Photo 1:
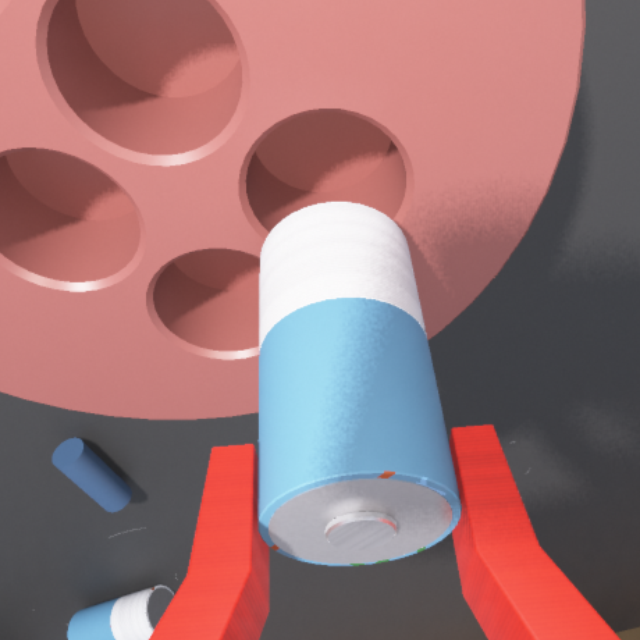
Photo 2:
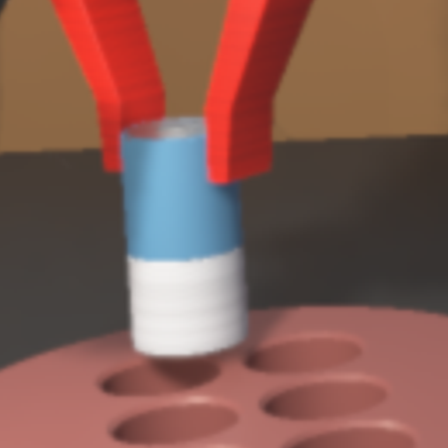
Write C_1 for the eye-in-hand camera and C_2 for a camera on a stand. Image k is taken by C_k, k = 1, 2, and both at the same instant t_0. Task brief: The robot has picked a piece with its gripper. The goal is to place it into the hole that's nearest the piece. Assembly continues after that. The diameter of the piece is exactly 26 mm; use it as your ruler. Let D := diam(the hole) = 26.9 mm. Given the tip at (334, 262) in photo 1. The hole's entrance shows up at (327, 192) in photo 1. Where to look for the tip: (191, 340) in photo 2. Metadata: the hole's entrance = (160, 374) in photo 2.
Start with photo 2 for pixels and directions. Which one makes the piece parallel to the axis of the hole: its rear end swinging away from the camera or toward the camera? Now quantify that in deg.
2° toward
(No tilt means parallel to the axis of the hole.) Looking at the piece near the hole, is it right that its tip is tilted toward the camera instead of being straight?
Yes
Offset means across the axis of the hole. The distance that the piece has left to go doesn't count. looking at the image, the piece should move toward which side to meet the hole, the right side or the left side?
the left side
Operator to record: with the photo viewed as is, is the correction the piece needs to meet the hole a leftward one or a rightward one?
Leftward
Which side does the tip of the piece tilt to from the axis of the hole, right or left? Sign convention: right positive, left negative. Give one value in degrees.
-1
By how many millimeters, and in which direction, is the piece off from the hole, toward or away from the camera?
8.4 mm away from the camera
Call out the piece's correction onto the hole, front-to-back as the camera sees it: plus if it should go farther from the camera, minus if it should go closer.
-8.4 mm
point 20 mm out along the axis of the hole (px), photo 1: (333, 270)
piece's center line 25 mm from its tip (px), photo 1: (345, 373)
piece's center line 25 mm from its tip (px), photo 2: (184, 234)
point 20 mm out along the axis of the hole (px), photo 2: (153, 289)
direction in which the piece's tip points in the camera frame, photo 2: [0.04, 0.99, 0.10]
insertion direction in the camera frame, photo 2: [0.05, 0.99, 0.13]
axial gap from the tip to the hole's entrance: 4.5 mm
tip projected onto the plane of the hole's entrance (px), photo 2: (193, 358)
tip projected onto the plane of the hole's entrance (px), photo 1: (333, 246)
